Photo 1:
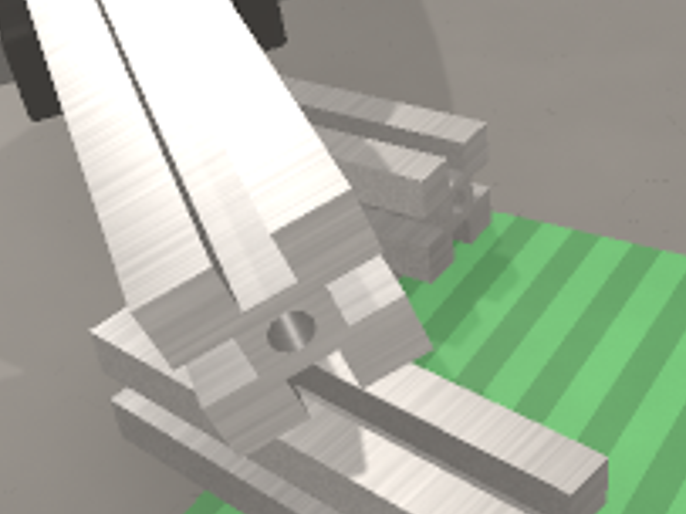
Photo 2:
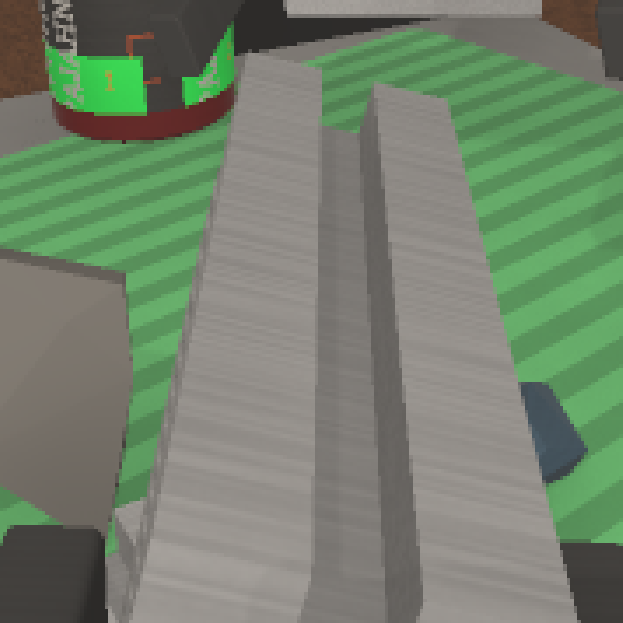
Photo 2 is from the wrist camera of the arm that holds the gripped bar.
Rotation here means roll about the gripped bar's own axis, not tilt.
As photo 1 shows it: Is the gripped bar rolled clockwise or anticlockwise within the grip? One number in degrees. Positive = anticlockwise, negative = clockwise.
13
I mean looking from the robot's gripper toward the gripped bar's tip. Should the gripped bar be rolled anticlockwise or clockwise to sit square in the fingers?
Anticlockwise
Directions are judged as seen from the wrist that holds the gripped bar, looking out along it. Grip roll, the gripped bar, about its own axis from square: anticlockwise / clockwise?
Clockwise
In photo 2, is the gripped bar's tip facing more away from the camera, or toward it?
Away
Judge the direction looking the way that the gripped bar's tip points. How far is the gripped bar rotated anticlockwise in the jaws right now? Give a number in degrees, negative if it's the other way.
-13
